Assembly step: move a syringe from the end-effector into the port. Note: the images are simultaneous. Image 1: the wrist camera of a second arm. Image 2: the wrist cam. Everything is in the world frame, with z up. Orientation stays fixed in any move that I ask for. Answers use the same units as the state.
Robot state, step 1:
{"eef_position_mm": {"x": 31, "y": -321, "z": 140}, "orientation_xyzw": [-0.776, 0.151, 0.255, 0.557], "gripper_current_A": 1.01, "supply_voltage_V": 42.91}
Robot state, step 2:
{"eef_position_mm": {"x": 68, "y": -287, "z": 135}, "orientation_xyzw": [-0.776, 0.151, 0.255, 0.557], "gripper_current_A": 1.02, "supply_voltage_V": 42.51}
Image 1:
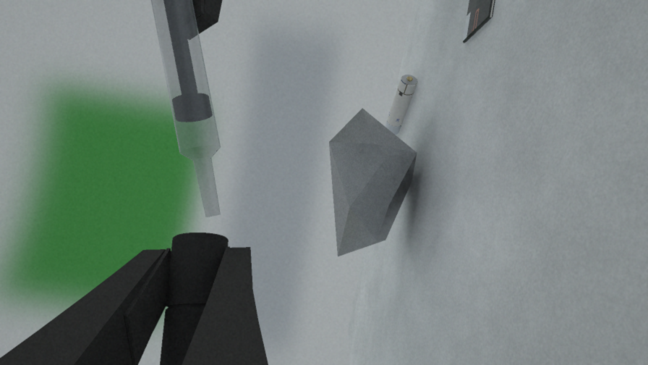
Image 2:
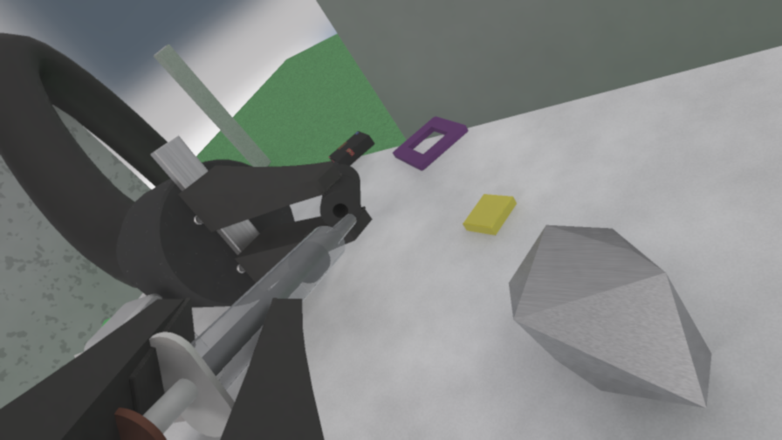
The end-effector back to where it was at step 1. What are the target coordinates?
{"x": 31, "y": -321, "z": 140}

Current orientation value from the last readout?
[-0.776, 0.151, 0.255, 0.557]
